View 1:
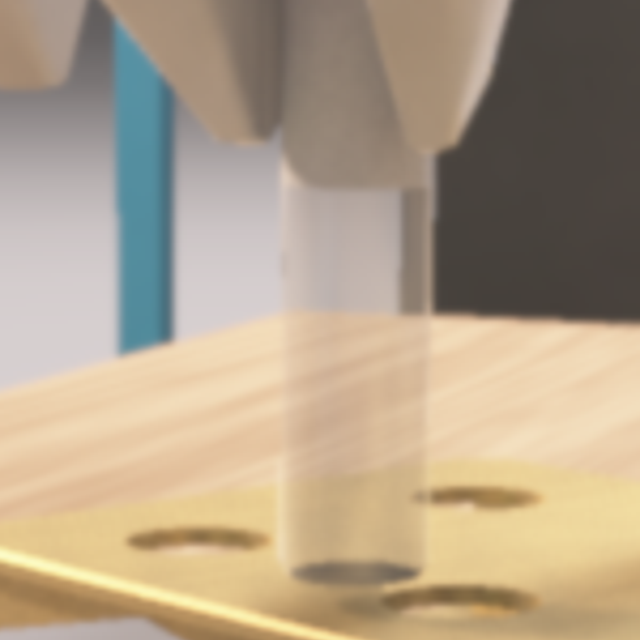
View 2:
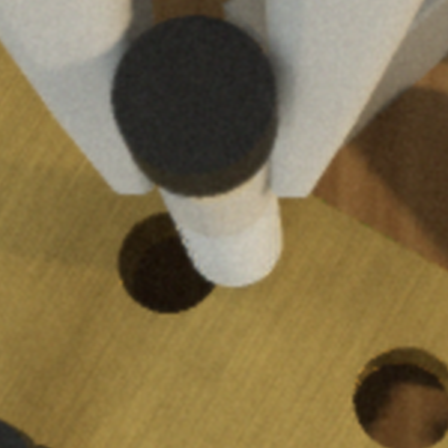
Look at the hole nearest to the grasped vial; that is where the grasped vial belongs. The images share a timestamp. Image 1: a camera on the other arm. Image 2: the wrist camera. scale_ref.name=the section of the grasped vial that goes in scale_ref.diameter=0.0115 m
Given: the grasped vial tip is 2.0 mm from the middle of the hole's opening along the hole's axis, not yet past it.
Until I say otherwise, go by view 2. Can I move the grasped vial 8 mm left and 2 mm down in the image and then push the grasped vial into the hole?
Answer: Yes. It's already straight, so go ahead.
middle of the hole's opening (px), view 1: [461, 600]
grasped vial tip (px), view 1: [354, 573]
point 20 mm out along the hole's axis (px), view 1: [464, 344]
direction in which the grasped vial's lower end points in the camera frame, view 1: [-0.01, 0.99, 0.11]
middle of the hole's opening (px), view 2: [169, 262]
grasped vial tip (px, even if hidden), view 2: [234, 240]
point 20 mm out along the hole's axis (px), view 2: [151, 228]
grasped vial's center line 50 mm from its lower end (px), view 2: [203, 130]
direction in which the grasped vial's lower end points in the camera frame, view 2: [0.08, 0.16, 0.98]
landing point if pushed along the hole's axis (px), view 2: [235, 244]
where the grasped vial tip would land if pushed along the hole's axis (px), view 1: [354, 599]
